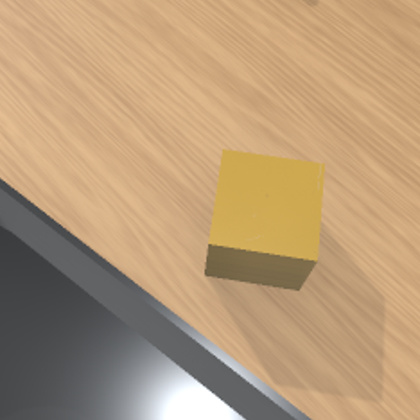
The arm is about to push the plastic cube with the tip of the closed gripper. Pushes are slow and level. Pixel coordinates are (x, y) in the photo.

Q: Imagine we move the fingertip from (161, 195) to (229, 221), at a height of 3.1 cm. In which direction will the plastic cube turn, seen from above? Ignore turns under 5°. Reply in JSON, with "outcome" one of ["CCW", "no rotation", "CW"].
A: {"outcome": "CCW"}

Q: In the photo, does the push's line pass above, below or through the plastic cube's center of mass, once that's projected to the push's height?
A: Below it

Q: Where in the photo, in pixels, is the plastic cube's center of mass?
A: (262, 222)

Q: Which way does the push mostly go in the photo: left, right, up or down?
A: right
